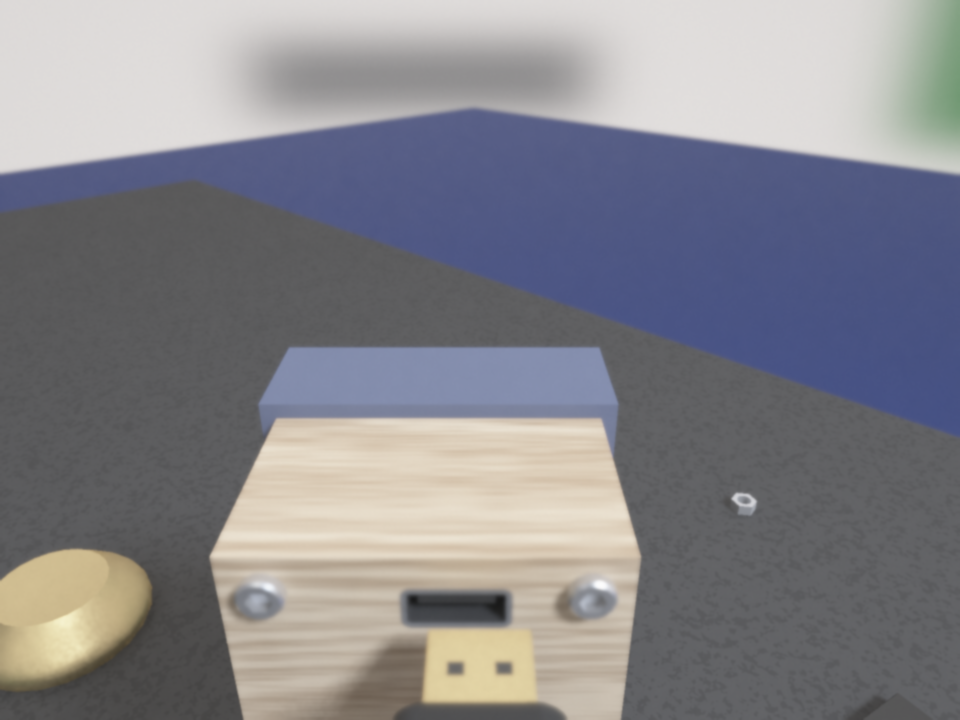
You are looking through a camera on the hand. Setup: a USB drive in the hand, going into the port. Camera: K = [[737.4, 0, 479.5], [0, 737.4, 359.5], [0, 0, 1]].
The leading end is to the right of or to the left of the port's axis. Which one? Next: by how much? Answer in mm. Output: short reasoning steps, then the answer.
Leading end at (479, 642), port at (456, 608)
Gap along the axis ≈ 5.3 mm
Pushed straight in, it lands at (479, 608)
Its miss has a component of 23.3 px to the right
Scale that way ≈ 8.08 px/mm
Offset = 23.3 / 8.08 = 2.9 mm
So: right, 2.9 mm

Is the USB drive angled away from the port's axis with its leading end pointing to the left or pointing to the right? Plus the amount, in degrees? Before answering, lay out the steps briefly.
Leading end at (479, 642)
10 mm back along its center line: (479, 717)
If it were straight, that would be at (479, 717)
The difference has a component of 0.1 px to the right
At about 9.5 px/mm, that's 0.1 / 9.5 = 0.0 mm
Its back end leans asin(0.0 / 10) = 0° that way
So: 0°

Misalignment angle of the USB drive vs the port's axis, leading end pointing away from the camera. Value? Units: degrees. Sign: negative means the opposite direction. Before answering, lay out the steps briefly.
Leading end at (479, 642)
10 mm back along its center line: (479, 717)
If it were straight, that would be at (479, 717)
The difference has a component of 0.1 px further from the camera
At about 6.47 px/mm, that's 0.1 / 6.47 = 0.0 mm
Its back end leans asin(0.0 / 10) = 0° that way
So: 0

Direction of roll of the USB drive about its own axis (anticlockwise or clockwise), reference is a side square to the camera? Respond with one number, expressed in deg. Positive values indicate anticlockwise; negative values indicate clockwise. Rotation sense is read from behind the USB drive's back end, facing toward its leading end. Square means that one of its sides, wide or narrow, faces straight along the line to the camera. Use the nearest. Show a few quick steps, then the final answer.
Across its leading end, its midline runs from (428, 642) to (530, 642)
Square to the camera, that would run from (428, 642) to (530, 642)
So it's rolled about 0°
So: 0

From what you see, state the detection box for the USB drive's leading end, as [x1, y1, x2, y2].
[428, 628, 531, 655]

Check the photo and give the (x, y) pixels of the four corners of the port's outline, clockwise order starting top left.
(405, 593), (506, 593), (506, 623), (407, 623)

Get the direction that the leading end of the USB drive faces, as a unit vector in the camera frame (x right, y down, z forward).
[0.00, -0.45, 0.90]

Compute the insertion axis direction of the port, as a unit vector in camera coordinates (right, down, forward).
[0.00, -0.44, 0.90]

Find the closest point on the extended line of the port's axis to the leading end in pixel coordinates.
(455, 641)
